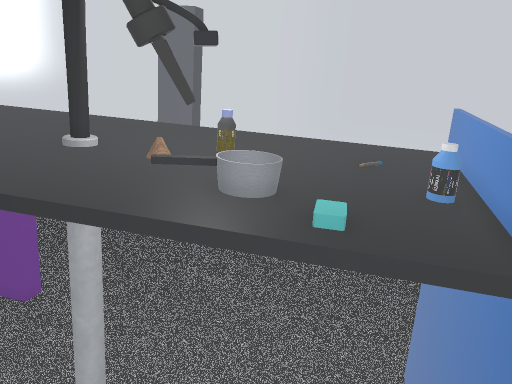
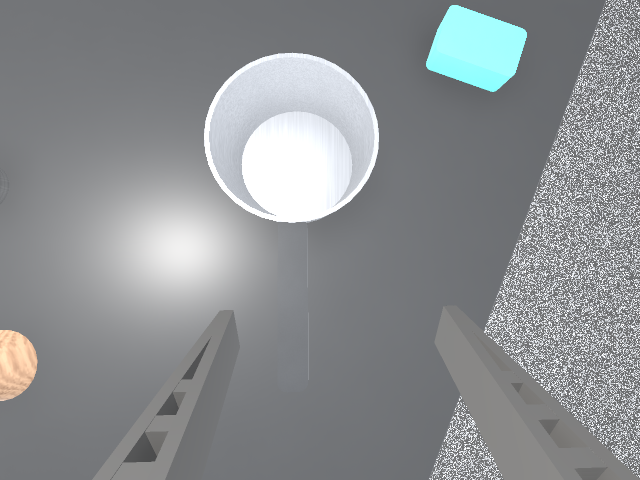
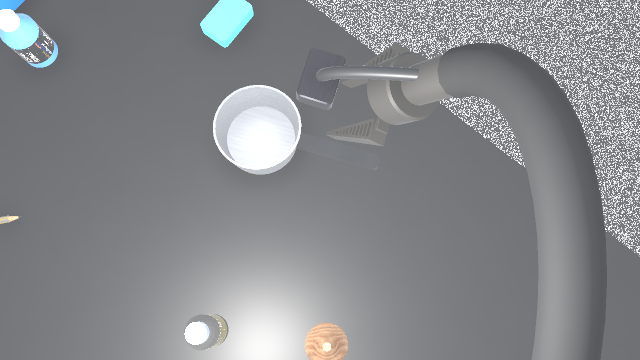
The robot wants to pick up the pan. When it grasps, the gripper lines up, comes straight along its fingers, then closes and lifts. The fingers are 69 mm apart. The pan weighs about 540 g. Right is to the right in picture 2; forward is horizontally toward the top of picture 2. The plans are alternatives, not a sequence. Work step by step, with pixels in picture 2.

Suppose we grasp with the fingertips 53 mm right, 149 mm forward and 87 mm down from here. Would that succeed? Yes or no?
Open fingertips: [351, 80] and [448, 80]
Their height above the table: 81 mm
Way in: clear.
Between the pads: nothing. They close 12 mm short of it.
Answer: No

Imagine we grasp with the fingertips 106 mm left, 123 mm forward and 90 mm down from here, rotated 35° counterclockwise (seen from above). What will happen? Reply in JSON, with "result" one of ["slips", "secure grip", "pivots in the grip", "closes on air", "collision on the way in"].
Open fingertips: [131, 143] and [215, 88]
Their height above the table: 78 mm
Way in: clear.
Between the pads: nothing. They close 9 mm short of it.
Answer: {"result": "closes on air"}
